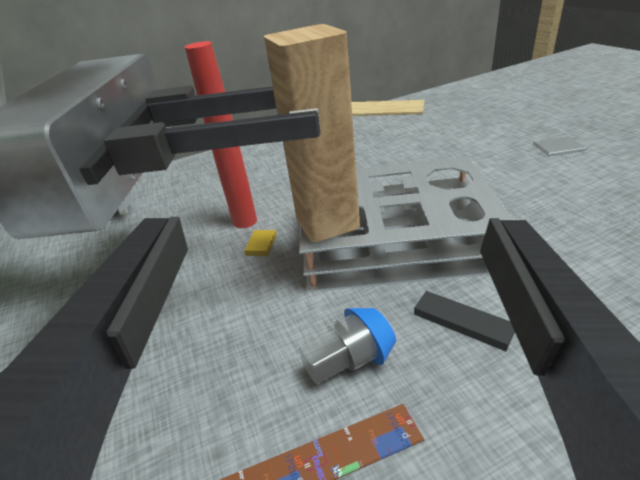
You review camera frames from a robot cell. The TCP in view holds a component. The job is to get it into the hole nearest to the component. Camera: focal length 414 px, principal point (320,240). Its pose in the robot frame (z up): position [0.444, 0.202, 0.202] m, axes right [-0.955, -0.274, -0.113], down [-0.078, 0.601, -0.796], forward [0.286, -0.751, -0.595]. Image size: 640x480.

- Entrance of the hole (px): (341,221)
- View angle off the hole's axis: 56°

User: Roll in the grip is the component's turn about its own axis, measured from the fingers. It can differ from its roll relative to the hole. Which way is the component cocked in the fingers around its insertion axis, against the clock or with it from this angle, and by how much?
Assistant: Against the clock, 20°

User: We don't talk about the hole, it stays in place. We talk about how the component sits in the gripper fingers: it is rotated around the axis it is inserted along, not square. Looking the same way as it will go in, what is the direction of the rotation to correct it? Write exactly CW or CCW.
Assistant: CW
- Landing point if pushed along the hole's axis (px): (327,226)

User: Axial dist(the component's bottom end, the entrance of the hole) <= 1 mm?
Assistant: No

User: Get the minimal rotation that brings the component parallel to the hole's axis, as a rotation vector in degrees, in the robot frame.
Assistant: [0, 0, 0]

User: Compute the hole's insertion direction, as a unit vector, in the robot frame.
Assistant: [0.00, 0.00, -1.00]
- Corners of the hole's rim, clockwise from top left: (315,210), (364,205), (369,234), (315,239)
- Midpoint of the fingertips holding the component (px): (318,106)
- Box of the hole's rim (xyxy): [315, 205, 369, 239]

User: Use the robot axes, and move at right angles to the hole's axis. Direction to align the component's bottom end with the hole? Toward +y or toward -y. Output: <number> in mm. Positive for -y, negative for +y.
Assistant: 6

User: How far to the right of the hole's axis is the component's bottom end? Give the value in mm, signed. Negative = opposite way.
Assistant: -10

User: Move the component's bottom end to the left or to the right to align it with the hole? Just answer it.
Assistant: Right

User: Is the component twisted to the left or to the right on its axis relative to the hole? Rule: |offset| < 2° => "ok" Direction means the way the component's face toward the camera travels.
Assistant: Right

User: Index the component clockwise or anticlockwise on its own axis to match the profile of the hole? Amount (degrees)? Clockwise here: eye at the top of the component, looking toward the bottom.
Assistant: 20° clockwise

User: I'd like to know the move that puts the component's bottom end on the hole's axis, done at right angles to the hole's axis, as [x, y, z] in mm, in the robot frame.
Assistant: [-8.1, -6.2, 0.0]
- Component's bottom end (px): (327,222)
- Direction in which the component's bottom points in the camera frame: [0.11, 0.80, 0.59]

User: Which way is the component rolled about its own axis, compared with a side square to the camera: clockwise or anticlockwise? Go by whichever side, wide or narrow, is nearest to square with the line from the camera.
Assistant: Anticlockwise
